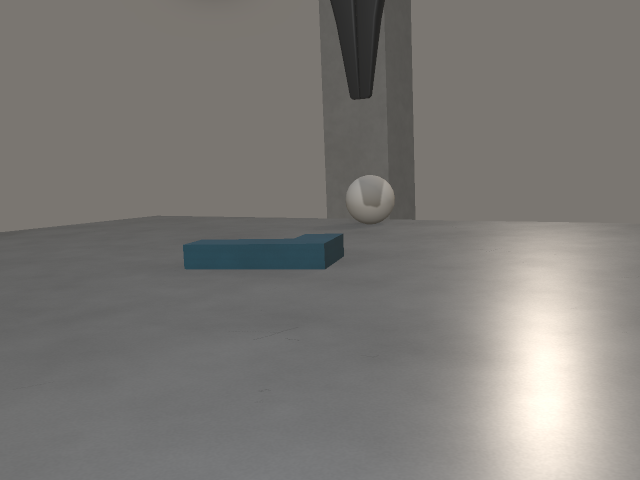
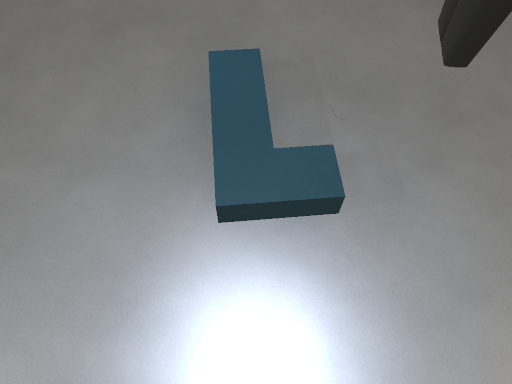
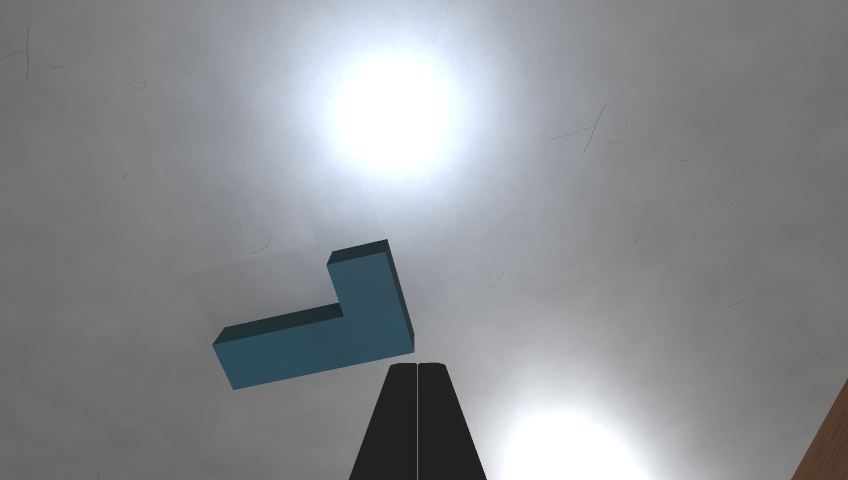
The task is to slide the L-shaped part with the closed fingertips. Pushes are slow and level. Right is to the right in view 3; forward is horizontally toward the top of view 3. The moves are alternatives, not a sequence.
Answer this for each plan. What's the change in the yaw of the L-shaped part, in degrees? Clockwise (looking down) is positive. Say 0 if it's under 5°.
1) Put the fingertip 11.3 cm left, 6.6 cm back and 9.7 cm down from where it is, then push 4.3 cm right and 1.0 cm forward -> 0
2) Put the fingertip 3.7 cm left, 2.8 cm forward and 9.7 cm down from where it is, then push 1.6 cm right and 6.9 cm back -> 27
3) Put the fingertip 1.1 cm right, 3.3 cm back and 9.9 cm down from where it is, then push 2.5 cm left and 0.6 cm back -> 0
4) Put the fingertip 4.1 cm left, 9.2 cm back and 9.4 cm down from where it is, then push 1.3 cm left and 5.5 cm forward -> 25
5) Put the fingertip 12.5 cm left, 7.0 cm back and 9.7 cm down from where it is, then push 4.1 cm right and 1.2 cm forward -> 0
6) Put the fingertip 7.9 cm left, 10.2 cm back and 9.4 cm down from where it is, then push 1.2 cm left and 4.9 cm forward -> 22
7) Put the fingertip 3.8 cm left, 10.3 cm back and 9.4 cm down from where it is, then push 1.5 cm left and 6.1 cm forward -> 22
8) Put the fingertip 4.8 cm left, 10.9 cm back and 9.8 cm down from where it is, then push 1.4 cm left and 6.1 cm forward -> 27
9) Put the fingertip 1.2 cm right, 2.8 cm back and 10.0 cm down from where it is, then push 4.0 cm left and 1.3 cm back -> 0
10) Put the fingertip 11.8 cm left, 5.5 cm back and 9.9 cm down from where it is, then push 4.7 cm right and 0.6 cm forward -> 0
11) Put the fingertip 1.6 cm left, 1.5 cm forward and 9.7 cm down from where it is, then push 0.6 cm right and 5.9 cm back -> 28
